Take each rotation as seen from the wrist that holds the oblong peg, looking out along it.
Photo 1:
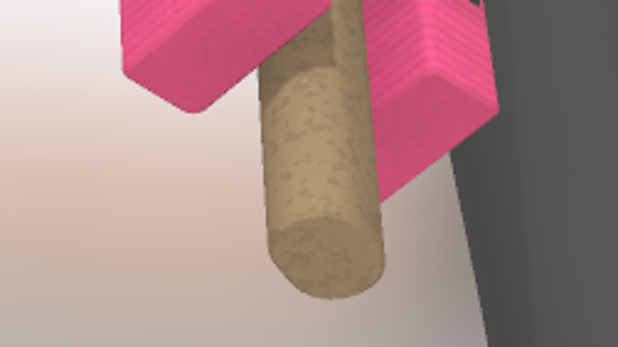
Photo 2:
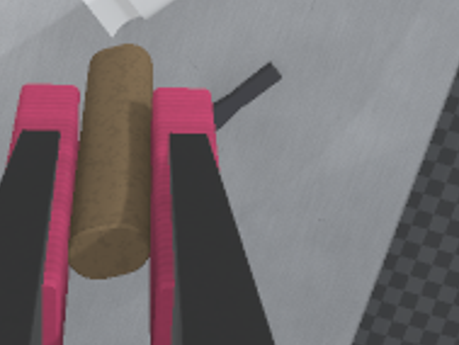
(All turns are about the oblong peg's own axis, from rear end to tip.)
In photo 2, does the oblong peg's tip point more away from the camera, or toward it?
Away
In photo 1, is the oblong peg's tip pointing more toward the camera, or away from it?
Toward
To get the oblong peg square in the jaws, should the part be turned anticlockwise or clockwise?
Clockwise
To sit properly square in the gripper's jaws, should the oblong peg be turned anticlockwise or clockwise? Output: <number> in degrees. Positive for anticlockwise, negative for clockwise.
-17.8
